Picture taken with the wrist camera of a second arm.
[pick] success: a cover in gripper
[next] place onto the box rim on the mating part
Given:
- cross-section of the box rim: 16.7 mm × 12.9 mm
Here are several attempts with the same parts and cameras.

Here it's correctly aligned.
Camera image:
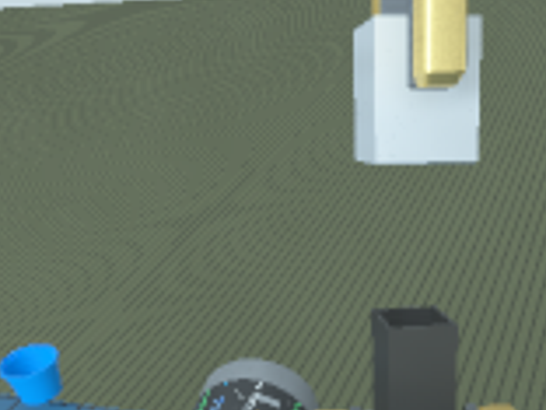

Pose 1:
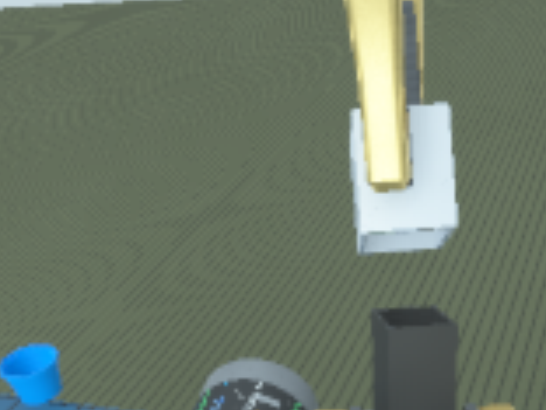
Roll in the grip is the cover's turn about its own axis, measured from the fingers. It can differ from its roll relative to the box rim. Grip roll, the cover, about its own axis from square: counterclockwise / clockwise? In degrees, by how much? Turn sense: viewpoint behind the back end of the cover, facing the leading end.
13 degrees counterclockwise
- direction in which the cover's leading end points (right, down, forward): [0.08, 1.00, 0.01]

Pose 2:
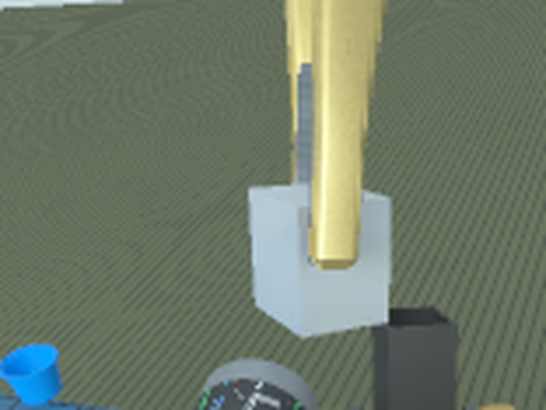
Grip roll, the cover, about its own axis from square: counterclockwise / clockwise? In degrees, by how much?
20 degrees counterclockwise
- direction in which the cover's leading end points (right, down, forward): [0.00, 0.91, 0.41]
